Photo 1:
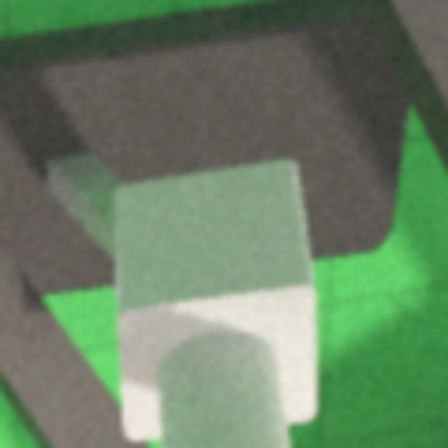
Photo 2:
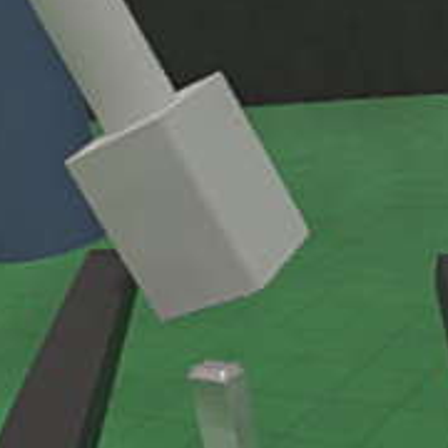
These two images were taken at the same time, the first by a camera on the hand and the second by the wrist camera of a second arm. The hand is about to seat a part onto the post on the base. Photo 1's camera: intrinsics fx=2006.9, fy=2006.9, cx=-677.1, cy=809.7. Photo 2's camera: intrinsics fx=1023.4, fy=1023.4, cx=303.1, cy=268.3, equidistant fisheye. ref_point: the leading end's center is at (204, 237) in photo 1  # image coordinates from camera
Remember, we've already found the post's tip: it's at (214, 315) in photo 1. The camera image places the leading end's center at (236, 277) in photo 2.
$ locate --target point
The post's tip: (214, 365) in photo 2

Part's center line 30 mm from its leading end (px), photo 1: (220, 408)
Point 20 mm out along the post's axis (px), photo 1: (284, 384)
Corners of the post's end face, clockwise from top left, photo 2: (188, 368), (206, 357), (240, 361), (222, 373)
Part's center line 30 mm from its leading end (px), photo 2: (114, 68)
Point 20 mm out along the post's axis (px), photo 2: (180, 200)
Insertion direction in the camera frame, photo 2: [0.16, 0.94, 0.30]
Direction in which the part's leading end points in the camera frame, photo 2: [0.47, 0.83, 0.29]
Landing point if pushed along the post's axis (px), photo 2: (245, 325)
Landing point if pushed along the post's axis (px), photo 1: (183, 218)
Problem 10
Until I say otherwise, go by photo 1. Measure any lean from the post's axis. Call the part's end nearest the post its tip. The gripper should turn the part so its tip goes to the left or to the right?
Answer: So the tip goes to the left.
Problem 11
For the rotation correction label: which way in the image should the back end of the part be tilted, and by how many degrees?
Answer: Right, 12.6°
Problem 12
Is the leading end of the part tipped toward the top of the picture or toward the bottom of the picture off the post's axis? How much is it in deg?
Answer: Up, 13.7°
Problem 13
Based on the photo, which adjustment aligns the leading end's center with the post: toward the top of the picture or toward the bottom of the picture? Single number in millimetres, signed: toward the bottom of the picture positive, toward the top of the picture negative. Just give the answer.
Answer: 10.5
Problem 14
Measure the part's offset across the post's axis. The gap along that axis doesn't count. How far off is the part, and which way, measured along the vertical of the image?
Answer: 10.5 mm toward the top
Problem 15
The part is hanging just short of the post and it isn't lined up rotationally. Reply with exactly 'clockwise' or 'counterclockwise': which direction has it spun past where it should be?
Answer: counterclockwise
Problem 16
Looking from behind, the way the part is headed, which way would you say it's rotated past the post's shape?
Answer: Counterclockwise.
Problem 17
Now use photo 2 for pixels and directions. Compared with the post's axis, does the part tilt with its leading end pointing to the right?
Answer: Yes
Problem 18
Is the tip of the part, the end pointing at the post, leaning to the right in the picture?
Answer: Yes
